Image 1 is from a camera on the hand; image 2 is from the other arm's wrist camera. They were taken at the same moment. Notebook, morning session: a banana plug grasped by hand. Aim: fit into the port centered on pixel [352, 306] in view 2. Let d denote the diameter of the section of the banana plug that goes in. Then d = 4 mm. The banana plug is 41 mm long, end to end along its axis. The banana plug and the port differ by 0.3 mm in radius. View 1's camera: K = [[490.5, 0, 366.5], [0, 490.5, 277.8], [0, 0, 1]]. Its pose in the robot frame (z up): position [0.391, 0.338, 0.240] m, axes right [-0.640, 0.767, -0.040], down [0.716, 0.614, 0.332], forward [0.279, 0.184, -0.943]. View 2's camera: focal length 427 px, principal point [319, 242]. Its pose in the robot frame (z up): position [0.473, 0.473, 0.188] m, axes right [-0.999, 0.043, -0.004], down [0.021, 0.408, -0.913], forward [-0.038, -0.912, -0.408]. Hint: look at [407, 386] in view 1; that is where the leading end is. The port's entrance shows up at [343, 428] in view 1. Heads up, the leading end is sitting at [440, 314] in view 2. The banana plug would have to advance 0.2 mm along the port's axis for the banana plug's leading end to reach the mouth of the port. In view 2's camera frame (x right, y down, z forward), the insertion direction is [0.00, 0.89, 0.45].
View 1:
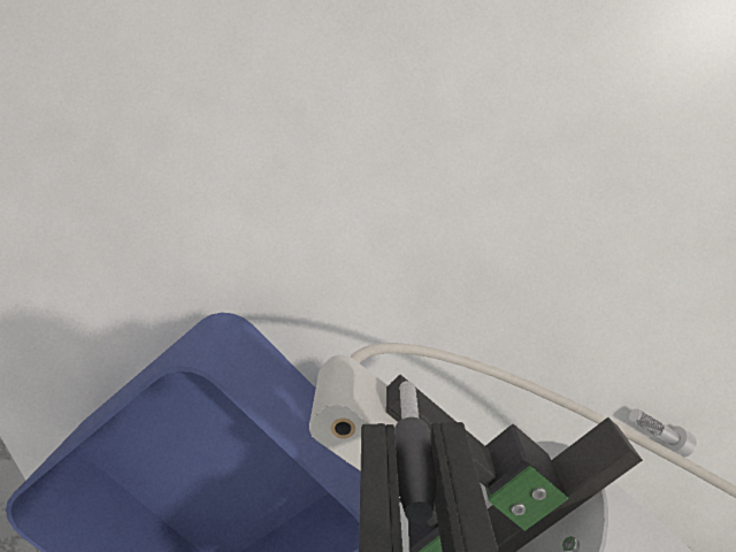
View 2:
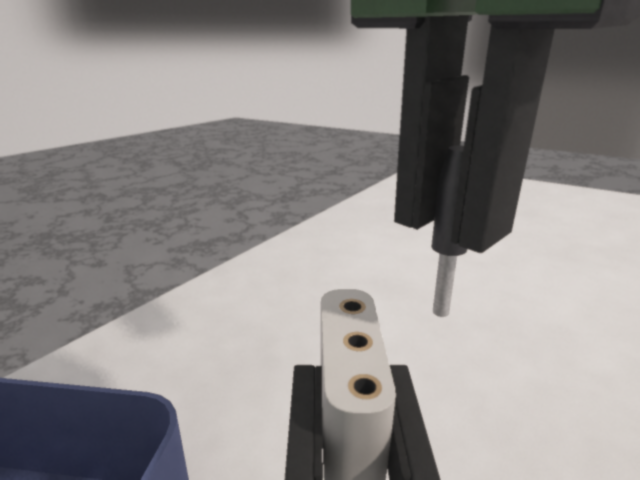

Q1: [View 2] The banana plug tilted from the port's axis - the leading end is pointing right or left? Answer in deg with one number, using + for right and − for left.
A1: 1

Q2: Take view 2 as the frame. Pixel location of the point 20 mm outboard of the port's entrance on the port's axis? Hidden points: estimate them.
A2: [355, 234]

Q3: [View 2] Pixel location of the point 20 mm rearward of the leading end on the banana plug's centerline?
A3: [450, 240]

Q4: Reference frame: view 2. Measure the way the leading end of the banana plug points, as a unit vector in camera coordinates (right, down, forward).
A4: [0.02, 0.90, 0.43]

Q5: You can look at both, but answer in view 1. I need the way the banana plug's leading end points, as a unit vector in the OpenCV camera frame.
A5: [0.03, -0.36, 0.93]

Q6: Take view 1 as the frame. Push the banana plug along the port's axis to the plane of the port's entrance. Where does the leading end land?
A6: [407, 385]

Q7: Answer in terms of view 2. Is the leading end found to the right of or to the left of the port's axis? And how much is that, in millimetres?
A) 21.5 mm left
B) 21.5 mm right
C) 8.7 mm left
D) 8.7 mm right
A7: B

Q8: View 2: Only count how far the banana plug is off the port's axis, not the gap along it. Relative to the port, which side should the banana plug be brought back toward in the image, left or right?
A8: Left

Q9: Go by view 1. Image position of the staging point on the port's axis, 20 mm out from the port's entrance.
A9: [338, 484]

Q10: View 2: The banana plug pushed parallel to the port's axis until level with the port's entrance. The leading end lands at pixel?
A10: [440, 314]

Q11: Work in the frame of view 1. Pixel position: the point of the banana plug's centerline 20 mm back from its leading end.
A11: [412, 437]

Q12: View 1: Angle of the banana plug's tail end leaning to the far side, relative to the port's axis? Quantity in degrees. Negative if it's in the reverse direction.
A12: 0

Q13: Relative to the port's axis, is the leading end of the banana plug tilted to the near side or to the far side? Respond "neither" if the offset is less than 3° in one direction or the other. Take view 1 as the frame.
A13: neither
